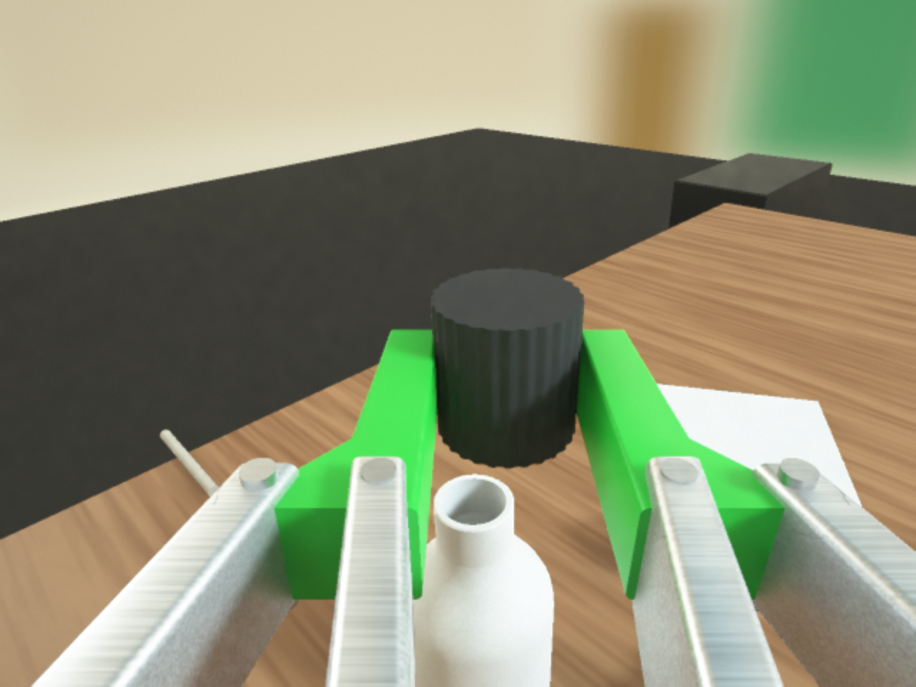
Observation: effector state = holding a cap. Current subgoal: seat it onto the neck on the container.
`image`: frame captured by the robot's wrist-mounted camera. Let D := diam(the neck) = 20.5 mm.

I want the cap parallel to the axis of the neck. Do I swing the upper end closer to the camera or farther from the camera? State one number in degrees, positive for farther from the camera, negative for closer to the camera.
-0.2
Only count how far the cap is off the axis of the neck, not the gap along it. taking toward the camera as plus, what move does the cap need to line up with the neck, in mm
-16 mm
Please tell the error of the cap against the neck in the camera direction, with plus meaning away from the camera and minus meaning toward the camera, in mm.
-16 mm
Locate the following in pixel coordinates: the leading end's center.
x=506, y=423
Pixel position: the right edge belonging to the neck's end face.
x=512, y=500
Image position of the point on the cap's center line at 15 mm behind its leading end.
x=506, y=359
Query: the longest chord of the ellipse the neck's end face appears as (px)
77
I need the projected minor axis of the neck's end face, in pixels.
54
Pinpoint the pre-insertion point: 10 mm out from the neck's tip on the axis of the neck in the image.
x=472, y=469
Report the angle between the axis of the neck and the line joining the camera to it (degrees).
47.1
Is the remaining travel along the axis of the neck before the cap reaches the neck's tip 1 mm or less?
No
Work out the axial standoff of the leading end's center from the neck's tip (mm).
35
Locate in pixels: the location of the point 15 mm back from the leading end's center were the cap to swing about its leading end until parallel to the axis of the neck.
x=505, y=359
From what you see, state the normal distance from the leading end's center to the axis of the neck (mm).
18
